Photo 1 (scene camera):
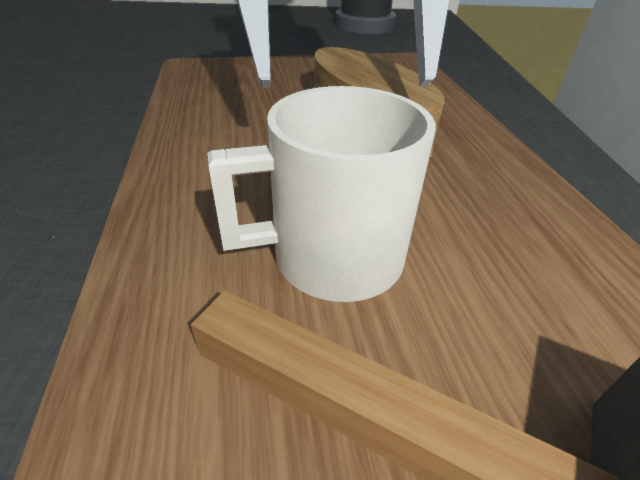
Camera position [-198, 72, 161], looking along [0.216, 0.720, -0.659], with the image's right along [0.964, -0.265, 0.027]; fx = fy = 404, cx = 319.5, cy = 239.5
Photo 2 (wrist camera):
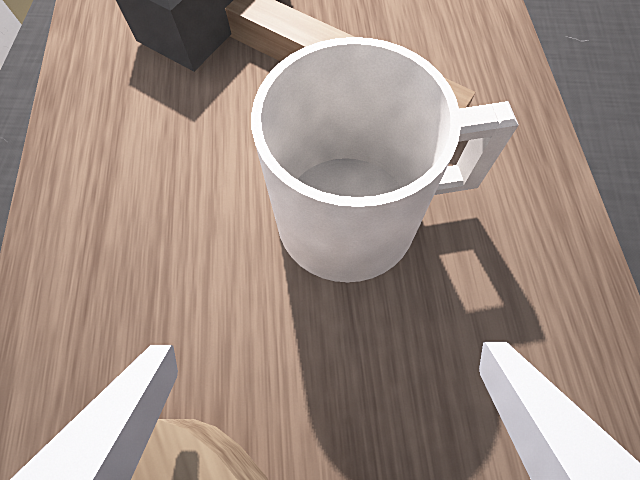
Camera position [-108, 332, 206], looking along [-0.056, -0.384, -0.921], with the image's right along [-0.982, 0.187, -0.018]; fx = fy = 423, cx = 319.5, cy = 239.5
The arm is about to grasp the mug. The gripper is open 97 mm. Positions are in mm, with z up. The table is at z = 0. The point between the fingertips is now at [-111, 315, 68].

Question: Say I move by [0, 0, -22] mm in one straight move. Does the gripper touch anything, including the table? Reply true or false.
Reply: false

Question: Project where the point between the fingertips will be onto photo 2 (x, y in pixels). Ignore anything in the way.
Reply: [327, 365]

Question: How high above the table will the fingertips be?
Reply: 46 mm

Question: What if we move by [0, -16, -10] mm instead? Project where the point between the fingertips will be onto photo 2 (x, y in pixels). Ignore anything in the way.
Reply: [319, 315]

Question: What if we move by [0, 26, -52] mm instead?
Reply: [340, 439]
